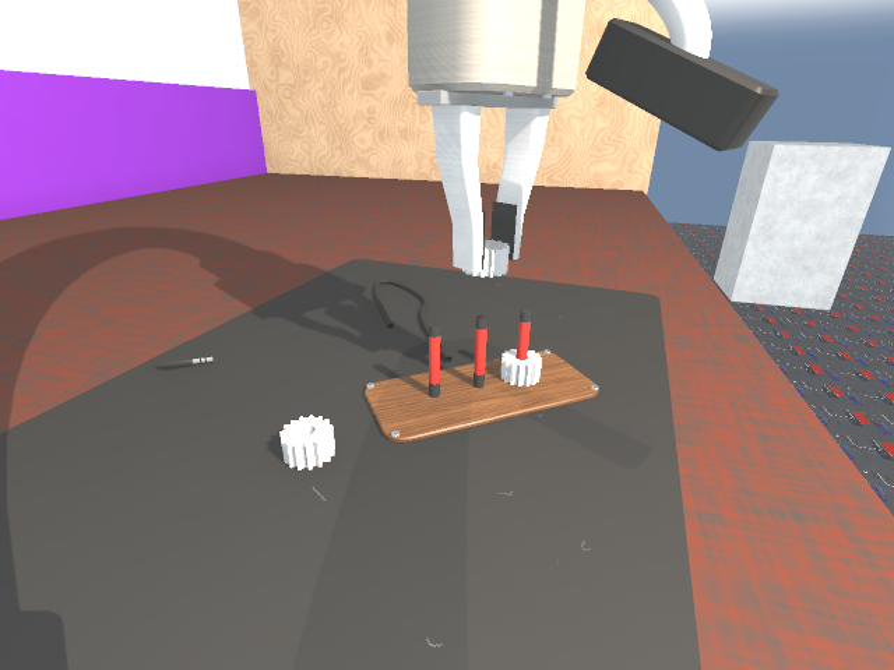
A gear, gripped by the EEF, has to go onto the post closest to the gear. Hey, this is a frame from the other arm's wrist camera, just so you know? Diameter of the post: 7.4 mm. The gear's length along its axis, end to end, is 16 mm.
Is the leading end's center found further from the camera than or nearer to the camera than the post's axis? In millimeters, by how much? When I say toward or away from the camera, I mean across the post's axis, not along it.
Can't tell exactly from this view: probably between 8.0 mm nearer and 2.0 mm further. I'd look again from closer, or from another side.
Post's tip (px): x=481, y=317
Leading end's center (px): x=484, y=270
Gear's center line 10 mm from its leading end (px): x=485, y=254
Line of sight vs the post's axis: 67°
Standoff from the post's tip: 31.7 mm
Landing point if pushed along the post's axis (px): x=482, y=317
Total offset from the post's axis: 0.6 mm
